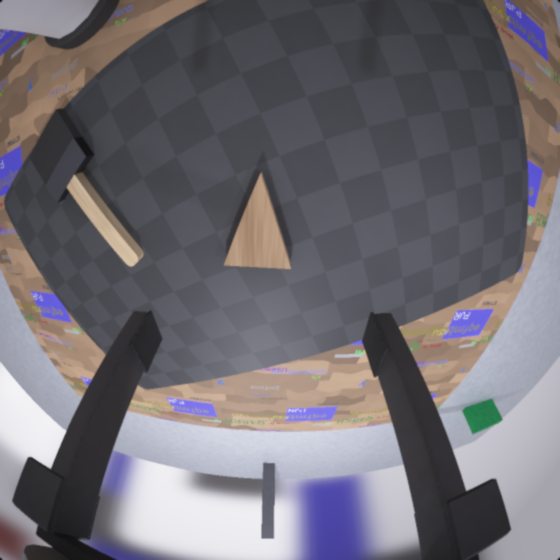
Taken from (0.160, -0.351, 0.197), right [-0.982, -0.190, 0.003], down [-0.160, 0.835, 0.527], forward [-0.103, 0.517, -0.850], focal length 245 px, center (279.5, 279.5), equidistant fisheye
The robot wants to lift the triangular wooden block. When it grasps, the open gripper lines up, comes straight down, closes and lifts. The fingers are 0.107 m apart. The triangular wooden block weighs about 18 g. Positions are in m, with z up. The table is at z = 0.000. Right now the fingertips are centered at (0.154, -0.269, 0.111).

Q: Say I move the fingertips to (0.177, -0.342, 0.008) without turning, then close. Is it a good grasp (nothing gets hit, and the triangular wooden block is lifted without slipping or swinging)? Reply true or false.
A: false

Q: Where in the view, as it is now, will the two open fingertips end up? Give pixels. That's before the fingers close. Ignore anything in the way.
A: (185, 156) and (325, 152)

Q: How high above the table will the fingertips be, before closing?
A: 0.008 m

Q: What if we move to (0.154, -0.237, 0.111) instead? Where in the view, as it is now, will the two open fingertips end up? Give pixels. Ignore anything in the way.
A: (164, 362) and (343, 366)

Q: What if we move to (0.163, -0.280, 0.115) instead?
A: (136, 311) and (360, 314)
